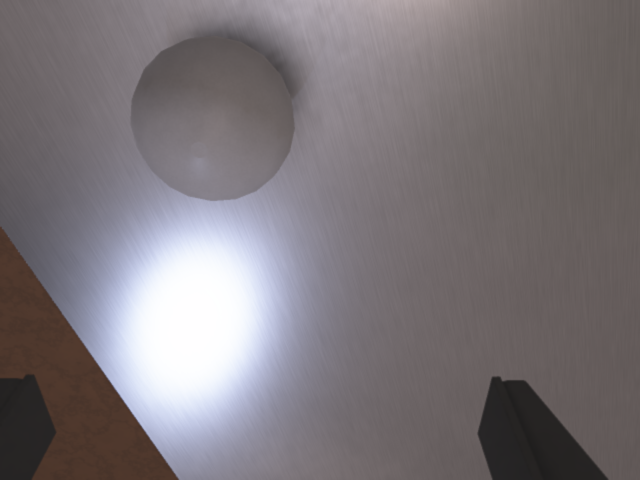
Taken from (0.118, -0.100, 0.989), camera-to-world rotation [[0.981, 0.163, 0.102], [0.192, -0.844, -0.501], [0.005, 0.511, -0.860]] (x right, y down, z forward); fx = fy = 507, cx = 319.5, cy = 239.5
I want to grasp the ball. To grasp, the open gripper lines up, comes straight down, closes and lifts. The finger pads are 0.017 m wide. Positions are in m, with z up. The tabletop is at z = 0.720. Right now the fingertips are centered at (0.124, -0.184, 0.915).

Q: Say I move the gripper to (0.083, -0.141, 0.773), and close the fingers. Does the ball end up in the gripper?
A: No

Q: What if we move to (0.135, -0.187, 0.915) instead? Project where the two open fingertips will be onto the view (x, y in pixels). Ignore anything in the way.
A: (101, 419) and (526, 421)

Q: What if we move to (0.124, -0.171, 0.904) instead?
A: (66, 318) and (490, 320)
